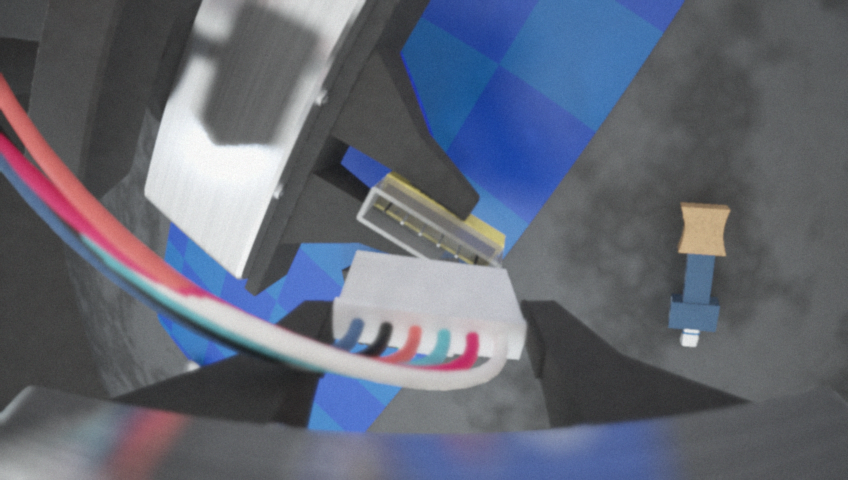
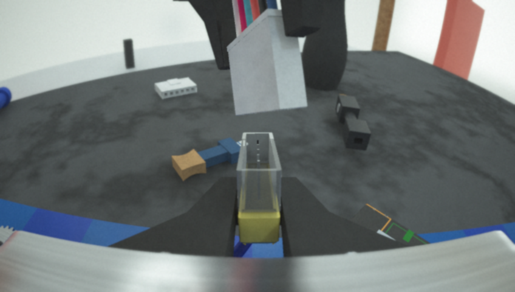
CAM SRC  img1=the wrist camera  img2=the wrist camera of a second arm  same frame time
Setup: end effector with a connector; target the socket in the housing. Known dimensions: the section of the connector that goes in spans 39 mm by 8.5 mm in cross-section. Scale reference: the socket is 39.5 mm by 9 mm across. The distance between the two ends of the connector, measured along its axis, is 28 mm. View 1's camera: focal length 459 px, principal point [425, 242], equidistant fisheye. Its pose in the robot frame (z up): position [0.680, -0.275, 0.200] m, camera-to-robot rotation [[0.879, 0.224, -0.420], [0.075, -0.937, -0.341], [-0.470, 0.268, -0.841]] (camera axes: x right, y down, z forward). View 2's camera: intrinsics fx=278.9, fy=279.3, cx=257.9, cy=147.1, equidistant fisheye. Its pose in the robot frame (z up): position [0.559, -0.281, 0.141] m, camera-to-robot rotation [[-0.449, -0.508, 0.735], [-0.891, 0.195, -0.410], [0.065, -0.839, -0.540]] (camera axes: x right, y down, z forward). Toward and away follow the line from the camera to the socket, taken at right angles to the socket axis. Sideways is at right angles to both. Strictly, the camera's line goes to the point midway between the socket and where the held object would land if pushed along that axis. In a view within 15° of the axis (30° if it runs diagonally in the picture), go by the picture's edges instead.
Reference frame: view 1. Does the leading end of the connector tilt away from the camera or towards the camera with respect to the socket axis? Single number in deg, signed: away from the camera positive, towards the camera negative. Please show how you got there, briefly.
Leading end at [429, 274]
20 mm back along its center line: [429, 313]
If it were straight, that would be at [412, 314]
The difference has a component of 7.3 px towards the camera
At about 3.7 px/mm, that's 7.3 / 3.7 = 2.0 mm
Its tail end leans asin(2.0 / 20) = 6° that way, so its leading end points away from the camera
So: 6
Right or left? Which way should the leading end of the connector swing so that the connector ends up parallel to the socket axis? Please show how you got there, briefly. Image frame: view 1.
Leading end at [429, 274]
20 mm back along its center line: [429, 313]
If it were straight, that would be at [412, 314]
The difference has a component of 15.6 px right
At about 4.48 px/mm, that's 15.6 / 4.48 = 3.5 mm
Its tail end leans asin(3.5 / 20) = 10° that way, so its leading end points left
So: Right
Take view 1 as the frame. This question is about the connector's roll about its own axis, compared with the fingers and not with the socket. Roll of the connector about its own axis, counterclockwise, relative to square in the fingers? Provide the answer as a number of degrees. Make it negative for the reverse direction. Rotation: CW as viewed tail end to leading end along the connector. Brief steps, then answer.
Across its leading end, its midline runs from [355, 264] to [502, 283]
Square in the fingers, that would run from [355, 273] to [503, 274]
So it's rolled about 8° clockwise
So: -8
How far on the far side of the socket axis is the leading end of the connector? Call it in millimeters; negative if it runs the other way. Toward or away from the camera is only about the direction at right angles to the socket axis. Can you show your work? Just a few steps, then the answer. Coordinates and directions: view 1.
View 1: leading end at [429, 274], socket at [428, 241]
View 2: leading end at [265, 112], socket at [258, 147]
Let g be the gap along the axis, d the offset away from view 1's camera, and s the offset to the right in view 1
s ≈ 4.2 mm
In view 1 it looks 7.3 mm out along the axis: 0.43 g + 0.9 d - 0.03 s = 7.3
In view 2 it looks 11.7 mm out along the axis: 0.96 g + 0.03 d + 0.28 s = 11.7
Solving: g = 10.9 mm, d = 3.1 mm
So: 3.1
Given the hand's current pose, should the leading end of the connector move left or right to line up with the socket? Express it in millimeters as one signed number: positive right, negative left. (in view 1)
-4.2
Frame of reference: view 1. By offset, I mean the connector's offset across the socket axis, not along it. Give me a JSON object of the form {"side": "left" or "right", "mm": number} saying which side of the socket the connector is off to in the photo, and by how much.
{"side": "right", "mm": 4.2}
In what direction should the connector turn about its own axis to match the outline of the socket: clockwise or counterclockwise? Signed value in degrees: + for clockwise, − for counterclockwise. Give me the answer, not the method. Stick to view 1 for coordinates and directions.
22
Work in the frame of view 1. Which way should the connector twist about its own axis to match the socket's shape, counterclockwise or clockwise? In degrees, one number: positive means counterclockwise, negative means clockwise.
-22
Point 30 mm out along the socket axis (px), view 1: [400, 293]
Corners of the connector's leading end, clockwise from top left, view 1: [357, 249], [505, 268], [499, 297], [354, 279]
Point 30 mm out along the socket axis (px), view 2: [258, 53]
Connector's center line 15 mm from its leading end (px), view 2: [260, 67]
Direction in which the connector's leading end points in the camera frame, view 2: [0.12, 0.99, 0.12]
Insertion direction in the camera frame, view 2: [0.00, 0.96, 0.28]
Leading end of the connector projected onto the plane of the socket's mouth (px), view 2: [265, 143]
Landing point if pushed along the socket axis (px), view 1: [437, 256]
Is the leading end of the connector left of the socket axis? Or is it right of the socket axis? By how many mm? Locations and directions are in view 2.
Right, 2.4 mm
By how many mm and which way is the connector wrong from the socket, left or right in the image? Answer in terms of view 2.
2.4 mm right
